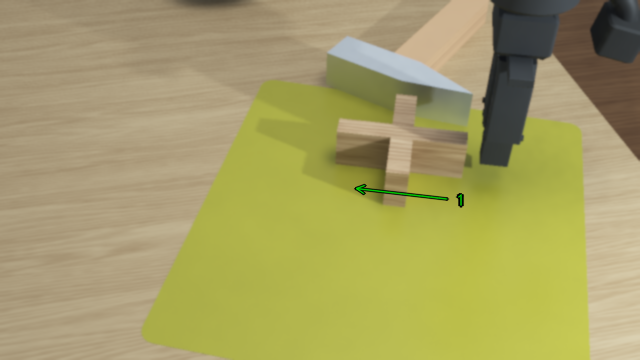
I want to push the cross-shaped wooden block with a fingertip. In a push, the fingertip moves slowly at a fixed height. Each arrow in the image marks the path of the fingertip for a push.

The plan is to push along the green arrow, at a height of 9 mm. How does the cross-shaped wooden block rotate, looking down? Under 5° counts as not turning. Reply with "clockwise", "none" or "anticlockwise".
clockwise
